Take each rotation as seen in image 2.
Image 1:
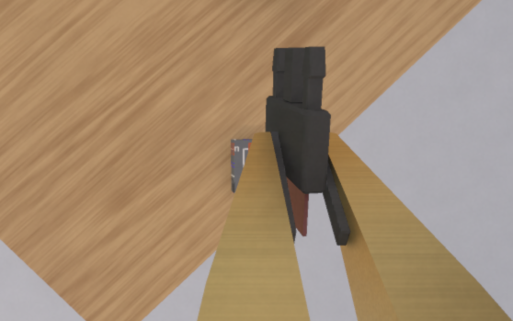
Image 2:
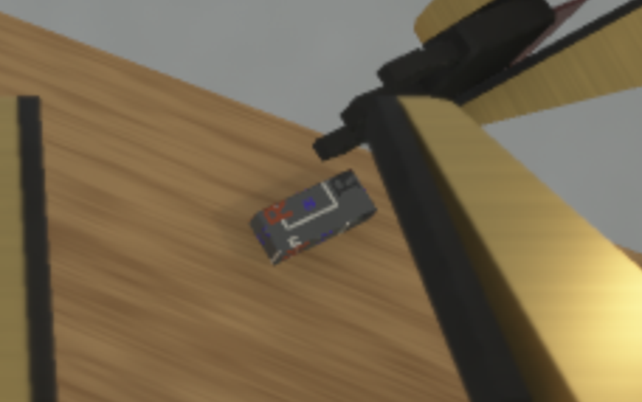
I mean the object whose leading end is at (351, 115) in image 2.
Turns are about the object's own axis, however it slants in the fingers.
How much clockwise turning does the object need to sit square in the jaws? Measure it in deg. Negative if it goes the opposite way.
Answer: 9
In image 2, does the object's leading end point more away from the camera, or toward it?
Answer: Toward
